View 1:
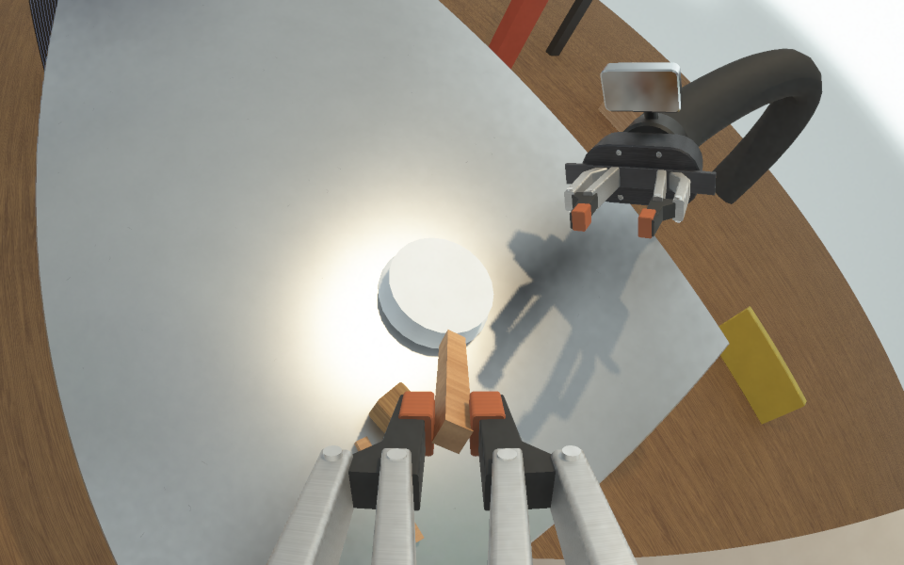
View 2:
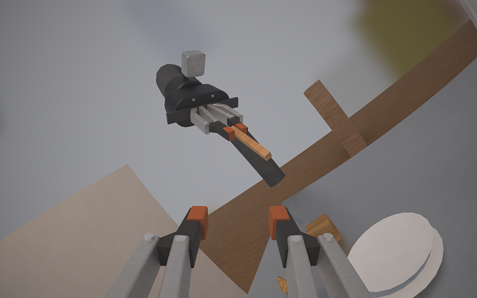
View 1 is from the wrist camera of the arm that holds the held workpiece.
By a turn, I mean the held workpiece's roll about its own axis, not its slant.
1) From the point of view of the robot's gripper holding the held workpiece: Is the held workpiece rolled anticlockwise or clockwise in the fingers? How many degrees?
Clockwise, 27 degrees
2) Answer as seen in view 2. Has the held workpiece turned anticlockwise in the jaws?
Yes
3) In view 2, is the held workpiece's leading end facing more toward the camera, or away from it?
Toward
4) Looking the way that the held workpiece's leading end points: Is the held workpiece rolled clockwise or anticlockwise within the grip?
Clockwise
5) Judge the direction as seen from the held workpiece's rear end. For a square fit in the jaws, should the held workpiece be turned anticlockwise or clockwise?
Anticlockwise
